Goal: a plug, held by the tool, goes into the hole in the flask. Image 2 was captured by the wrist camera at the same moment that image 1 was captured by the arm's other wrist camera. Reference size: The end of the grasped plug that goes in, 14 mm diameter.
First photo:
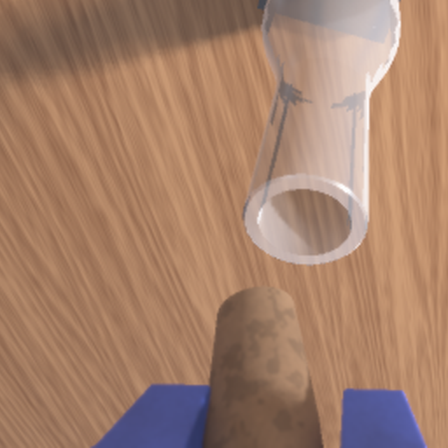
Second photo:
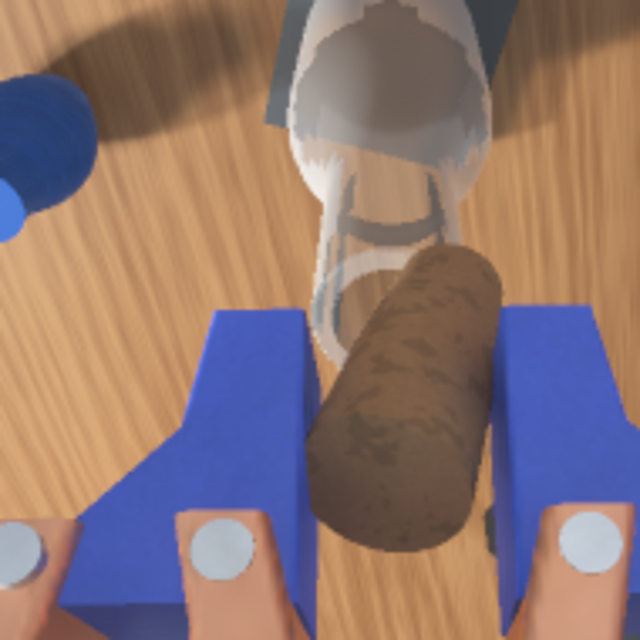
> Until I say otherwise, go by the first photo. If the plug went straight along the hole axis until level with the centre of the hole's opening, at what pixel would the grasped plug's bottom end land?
(266, 263)
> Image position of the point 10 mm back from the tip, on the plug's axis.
(259, 381)
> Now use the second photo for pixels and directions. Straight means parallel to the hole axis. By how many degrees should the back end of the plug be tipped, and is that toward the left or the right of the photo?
13°, toward the right.
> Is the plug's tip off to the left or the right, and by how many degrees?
The right, 13°
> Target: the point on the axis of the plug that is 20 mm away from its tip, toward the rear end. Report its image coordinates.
(412, 401)
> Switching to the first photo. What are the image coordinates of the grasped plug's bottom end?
(256, 312)
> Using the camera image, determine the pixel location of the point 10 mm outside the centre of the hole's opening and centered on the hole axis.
(297, 281)
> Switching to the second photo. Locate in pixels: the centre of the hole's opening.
(391, 321)
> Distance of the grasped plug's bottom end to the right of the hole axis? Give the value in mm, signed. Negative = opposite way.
6.8
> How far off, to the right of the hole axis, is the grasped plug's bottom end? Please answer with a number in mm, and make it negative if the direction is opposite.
6.8
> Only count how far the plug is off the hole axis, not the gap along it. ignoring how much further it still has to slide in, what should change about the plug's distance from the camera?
make it farther
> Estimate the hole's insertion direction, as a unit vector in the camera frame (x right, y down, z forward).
[-0.03, -0.60, 0.80]
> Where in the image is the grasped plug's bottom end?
(450, 290)
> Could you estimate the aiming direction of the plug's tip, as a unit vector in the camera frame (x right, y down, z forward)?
[0.19, -0.59, 0.78]
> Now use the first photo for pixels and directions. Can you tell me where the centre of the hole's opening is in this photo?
(304, 223)
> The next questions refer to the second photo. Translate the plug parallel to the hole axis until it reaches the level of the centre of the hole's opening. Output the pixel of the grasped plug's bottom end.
(447, 252)
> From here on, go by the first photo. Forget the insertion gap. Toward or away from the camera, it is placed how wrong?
Too far away from the camera
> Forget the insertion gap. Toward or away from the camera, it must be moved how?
Toward the camera
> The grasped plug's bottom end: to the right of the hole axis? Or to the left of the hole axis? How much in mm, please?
4.9 mm left
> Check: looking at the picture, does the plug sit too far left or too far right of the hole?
Too far left
